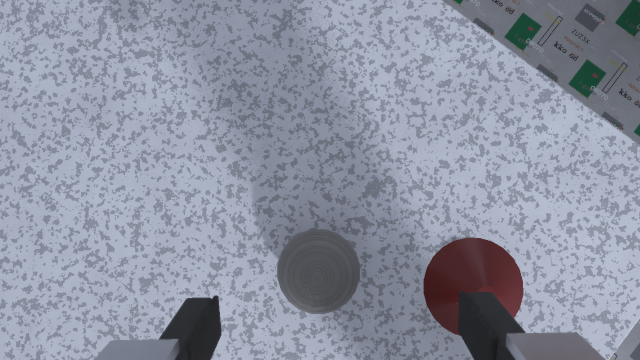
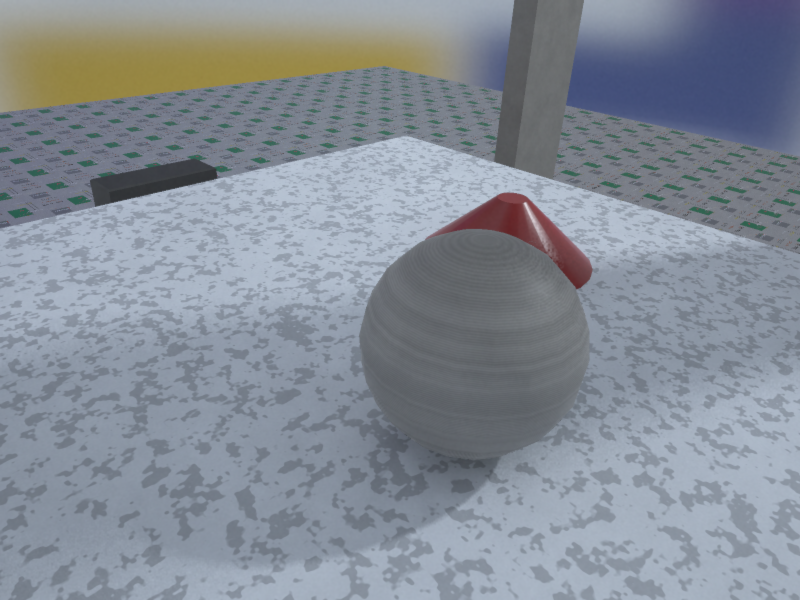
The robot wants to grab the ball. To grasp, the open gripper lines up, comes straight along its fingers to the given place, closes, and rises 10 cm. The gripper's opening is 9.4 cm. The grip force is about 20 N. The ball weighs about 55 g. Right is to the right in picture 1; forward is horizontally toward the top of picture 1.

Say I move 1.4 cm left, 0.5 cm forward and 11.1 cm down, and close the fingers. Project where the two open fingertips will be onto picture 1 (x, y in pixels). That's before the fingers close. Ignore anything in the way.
(243, 262) and (384, 259)

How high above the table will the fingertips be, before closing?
3.2 cm

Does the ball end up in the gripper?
Yes.

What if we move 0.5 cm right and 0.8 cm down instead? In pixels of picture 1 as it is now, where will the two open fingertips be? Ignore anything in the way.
(237, 309) and (465, 305)

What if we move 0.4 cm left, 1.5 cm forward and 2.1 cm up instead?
(194, 286) and (465, 280)
